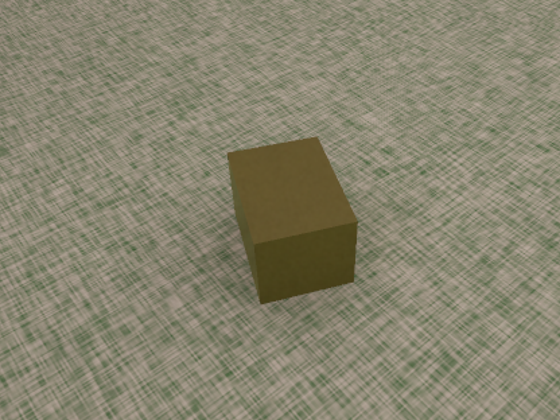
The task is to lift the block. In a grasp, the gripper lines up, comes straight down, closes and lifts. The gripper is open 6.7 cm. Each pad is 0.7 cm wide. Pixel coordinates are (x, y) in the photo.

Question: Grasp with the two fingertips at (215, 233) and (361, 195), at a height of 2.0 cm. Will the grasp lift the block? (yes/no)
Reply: yes
